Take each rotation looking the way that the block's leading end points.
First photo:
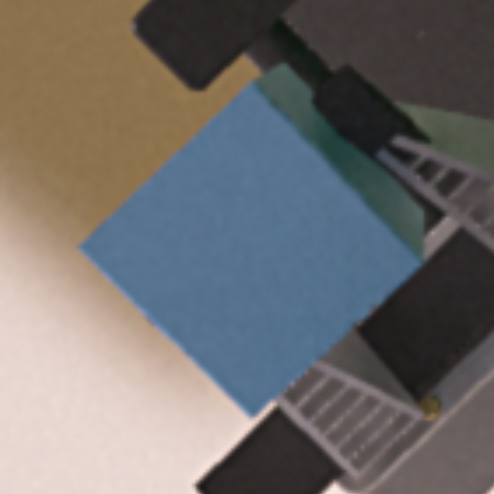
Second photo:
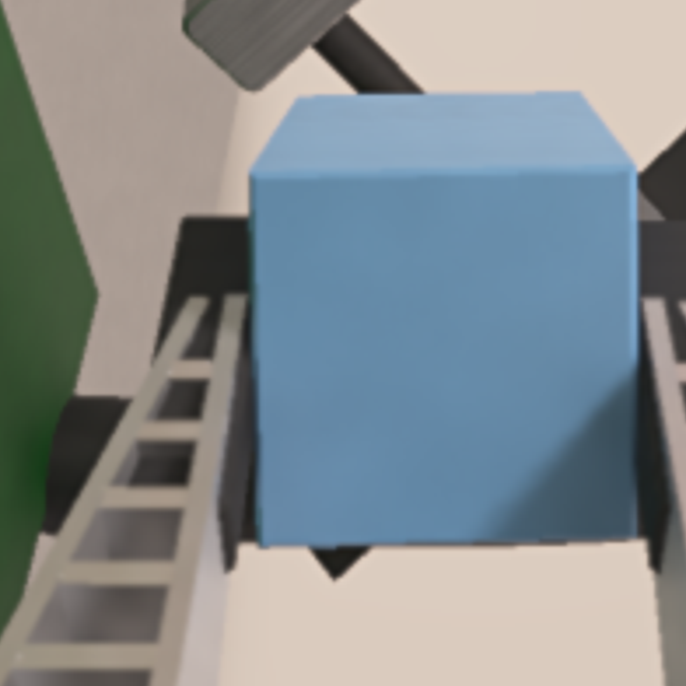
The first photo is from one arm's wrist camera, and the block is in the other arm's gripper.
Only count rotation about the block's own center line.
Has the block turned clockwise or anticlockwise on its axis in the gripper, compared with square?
Anticlockwise
